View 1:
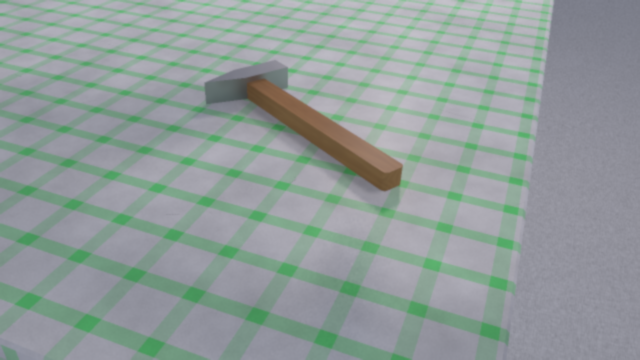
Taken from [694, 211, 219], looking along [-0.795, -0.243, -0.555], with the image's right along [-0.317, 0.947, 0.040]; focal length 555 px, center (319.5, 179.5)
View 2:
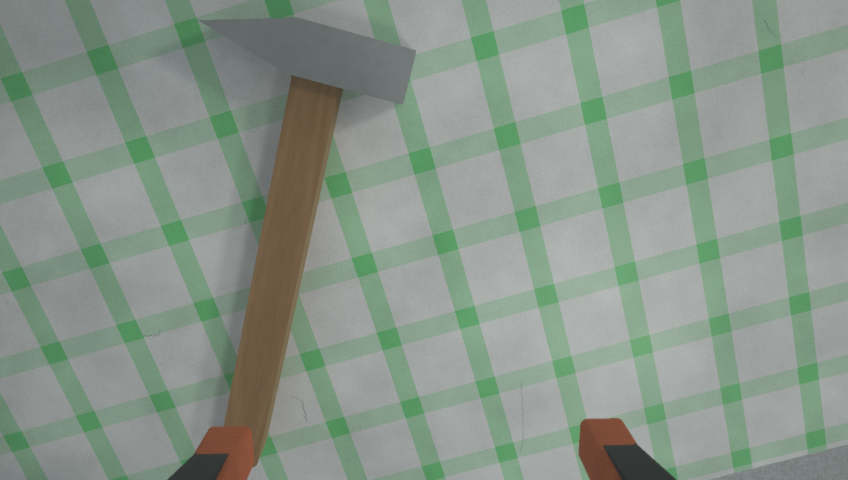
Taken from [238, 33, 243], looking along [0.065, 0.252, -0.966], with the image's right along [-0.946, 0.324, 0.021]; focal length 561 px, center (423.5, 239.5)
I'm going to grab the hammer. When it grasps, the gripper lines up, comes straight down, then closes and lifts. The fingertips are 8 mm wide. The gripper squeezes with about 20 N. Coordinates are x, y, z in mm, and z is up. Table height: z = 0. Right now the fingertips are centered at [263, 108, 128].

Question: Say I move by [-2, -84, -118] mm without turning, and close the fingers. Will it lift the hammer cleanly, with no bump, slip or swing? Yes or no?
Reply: Yes

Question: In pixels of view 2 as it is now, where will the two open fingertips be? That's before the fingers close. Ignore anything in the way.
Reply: [253, 89] and [444, 87]

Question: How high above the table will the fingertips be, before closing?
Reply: 10 mm

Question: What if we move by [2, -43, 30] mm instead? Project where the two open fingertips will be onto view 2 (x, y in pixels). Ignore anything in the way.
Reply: [84, 343] and [550, 334]

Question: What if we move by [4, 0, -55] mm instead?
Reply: [288, 345] and [519, 341]
